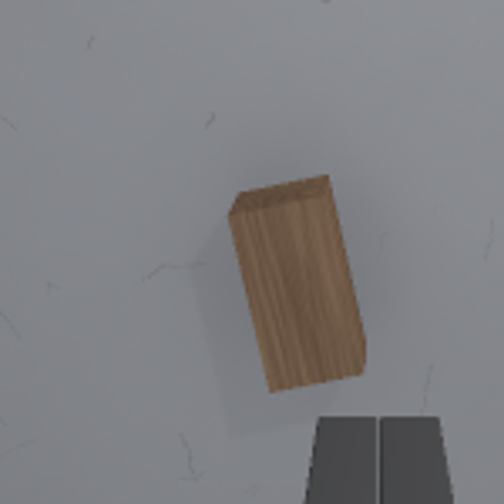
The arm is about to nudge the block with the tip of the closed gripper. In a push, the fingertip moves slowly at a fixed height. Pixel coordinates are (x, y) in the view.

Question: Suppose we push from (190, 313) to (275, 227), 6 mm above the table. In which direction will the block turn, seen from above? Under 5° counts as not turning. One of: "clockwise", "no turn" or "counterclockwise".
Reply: clockwise
